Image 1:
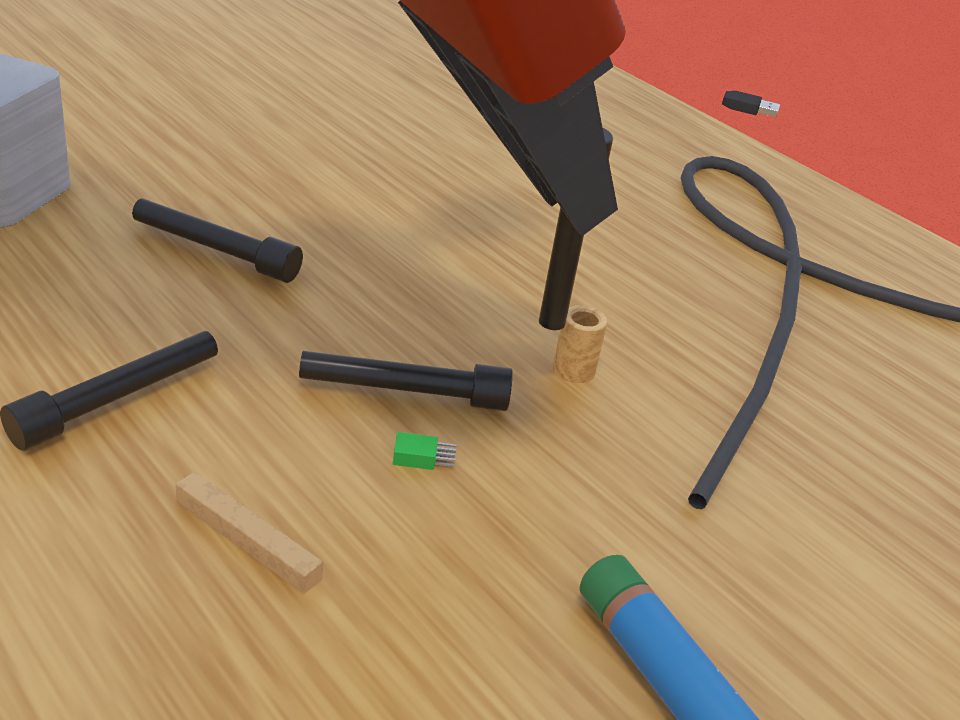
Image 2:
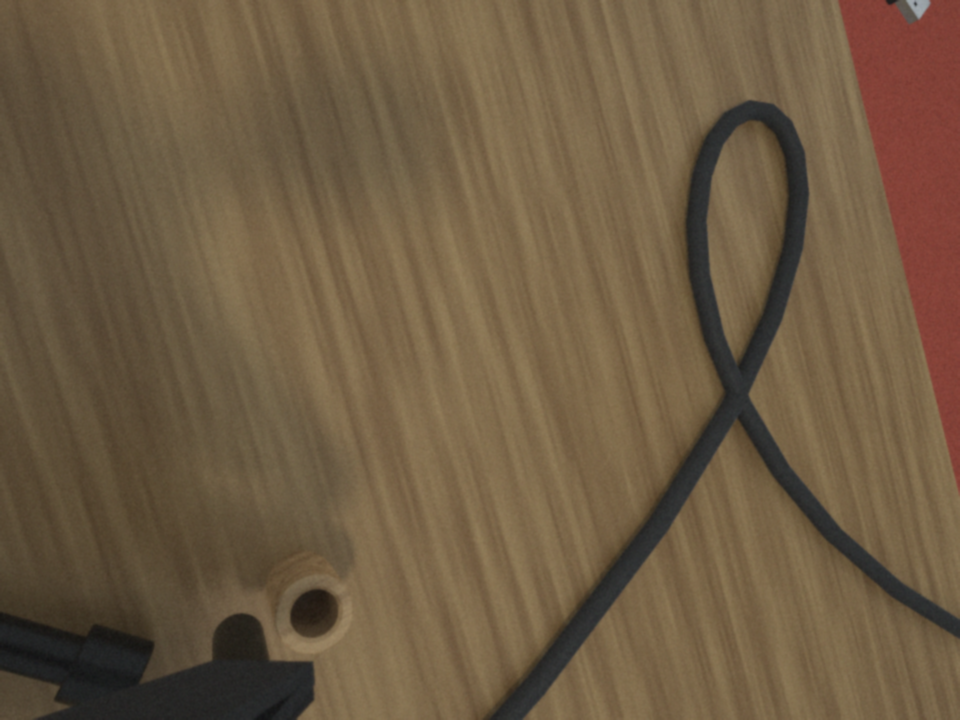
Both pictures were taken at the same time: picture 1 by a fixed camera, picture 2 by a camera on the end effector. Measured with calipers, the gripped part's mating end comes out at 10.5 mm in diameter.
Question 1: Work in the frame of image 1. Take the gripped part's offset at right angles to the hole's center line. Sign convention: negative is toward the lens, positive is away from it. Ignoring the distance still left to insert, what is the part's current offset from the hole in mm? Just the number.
-11
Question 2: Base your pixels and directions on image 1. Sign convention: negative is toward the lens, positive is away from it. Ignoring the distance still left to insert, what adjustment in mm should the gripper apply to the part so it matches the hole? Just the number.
11
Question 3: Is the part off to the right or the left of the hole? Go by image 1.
It's off to the left.
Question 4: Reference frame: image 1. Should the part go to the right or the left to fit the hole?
It should go to the right.
